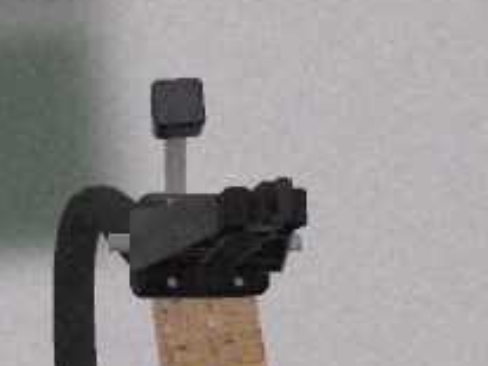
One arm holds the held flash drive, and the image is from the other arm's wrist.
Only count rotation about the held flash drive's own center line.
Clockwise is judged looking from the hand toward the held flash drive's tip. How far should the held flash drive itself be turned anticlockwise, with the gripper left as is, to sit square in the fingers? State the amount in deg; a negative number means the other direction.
-5

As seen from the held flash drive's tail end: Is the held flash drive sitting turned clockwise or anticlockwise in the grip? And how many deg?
Anticlockwise, 5°
